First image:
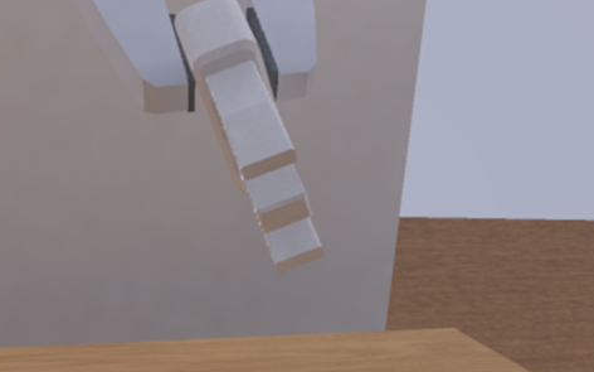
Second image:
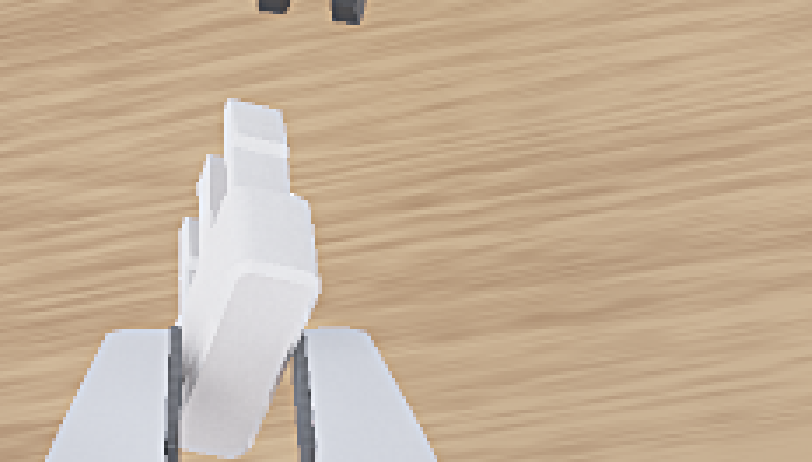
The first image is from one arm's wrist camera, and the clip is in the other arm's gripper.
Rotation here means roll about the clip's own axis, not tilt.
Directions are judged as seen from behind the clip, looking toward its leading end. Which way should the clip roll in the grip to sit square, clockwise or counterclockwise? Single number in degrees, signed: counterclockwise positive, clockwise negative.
17.0
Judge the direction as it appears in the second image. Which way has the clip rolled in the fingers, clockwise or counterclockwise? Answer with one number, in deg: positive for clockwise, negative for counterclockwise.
17.0
